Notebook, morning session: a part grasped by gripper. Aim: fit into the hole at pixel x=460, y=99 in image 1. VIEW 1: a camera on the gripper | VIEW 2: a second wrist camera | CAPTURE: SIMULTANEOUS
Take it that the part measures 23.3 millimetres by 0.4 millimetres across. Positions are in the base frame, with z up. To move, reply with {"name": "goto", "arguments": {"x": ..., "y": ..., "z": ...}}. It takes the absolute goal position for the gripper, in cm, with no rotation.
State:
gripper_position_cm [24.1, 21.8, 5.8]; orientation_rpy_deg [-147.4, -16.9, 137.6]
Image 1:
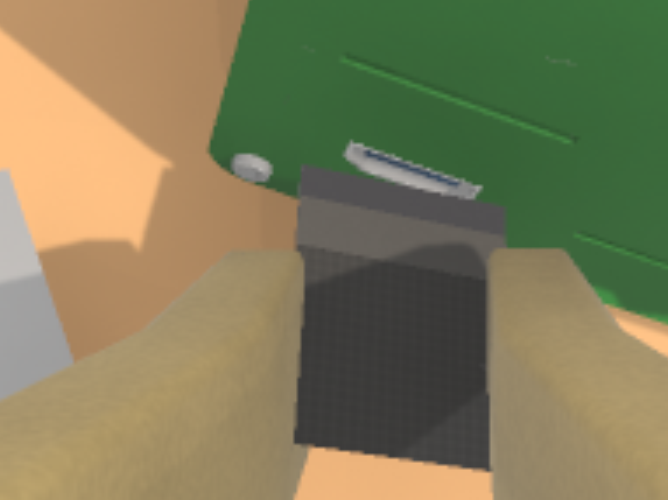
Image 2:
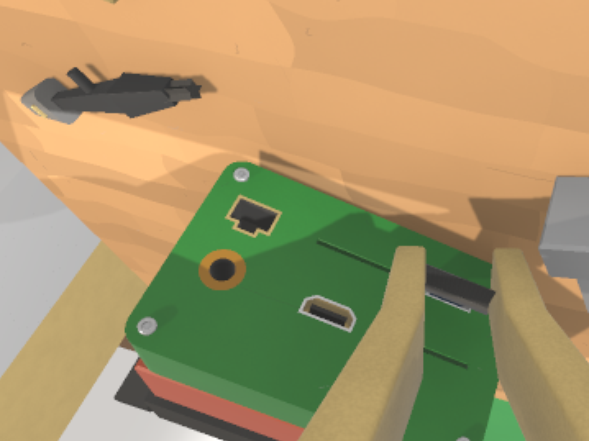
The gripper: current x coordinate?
24.1
